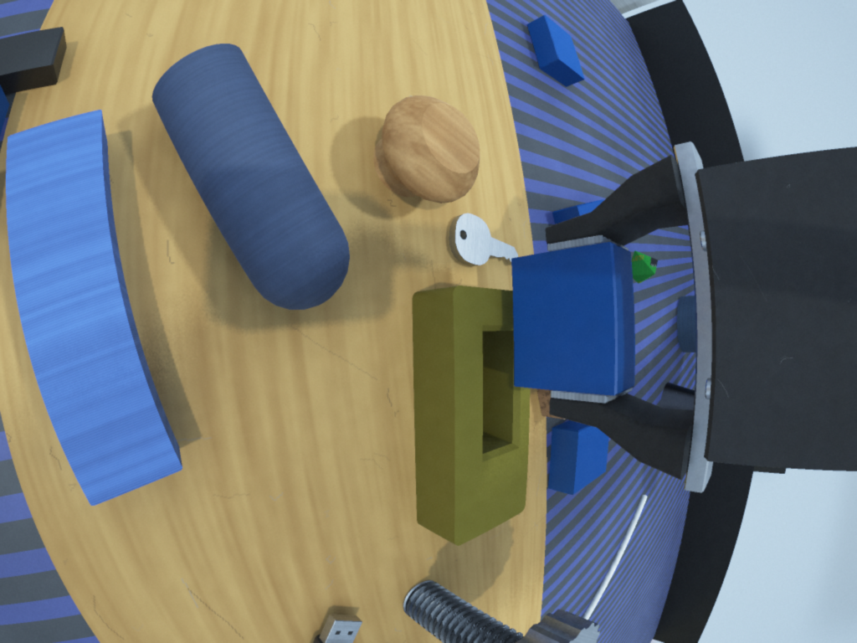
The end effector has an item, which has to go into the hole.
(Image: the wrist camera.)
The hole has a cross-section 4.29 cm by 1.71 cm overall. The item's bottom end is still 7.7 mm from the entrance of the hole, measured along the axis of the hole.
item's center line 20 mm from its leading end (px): (577, 320)
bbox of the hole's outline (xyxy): [486, 330, 517, 455]
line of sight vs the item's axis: 55°
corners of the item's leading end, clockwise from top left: (511, 260), (536, 265), (539, 379), (513, 384)
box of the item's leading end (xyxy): [511, 260, 539, 384]
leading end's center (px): (526, 322)
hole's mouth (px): (502, 391)
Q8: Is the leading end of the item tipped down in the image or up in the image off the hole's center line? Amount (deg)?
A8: 0°
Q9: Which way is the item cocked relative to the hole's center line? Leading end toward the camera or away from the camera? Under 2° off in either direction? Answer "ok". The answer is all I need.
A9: ok
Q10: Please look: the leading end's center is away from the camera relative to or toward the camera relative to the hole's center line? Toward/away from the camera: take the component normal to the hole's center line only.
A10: away
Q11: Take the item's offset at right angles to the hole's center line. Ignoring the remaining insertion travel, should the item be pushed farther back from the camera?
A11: No.
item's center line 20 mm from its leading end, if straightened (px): (577, 320)
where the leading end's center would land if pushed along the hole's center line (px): (509, 322)
